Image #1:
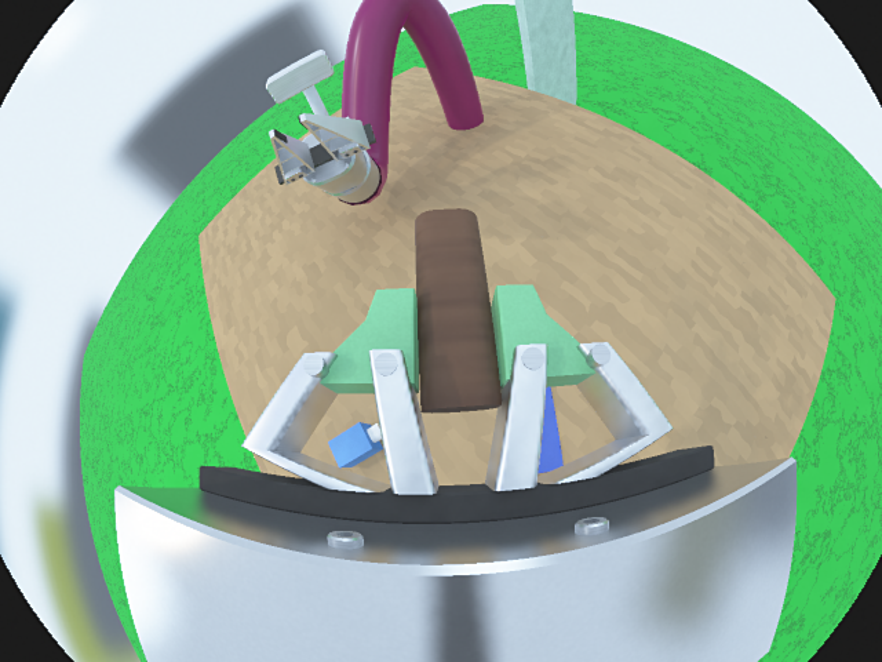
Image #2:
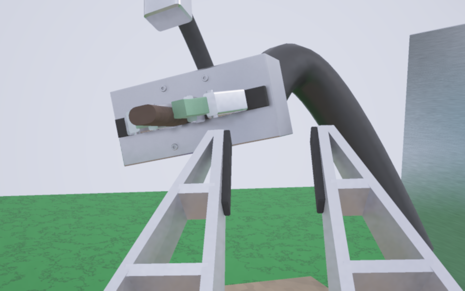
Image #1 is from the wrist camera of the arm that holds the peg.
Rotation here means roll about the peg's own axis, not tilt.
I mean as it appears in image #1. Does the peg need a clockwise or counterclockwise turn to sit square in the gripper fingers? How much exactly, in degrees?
0 degrees
